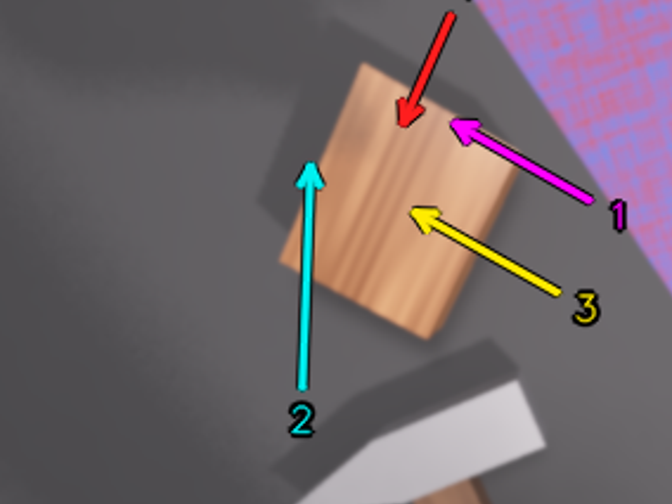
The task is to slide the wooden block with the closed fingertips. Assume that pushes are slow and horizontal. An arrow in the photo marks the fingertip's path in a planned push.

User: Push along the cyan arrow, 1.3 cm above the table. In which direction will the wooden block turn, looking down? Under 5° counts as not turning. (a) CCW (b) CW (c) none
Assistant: b
